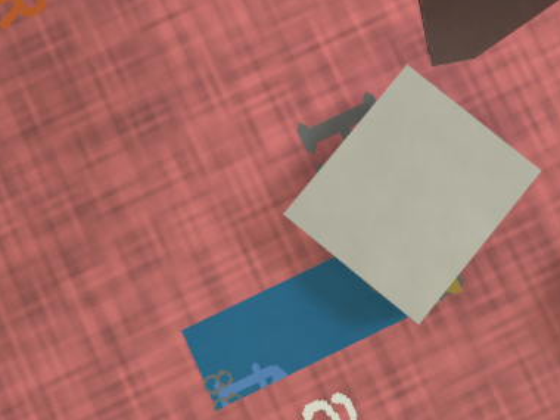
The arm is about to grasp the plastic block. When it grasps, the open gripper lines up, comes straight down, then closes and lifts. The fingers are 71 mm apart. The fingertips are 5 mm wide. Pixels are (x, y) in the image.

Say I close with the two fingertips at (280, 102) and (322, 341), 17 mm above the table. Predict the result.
It slips out as the fingers close.
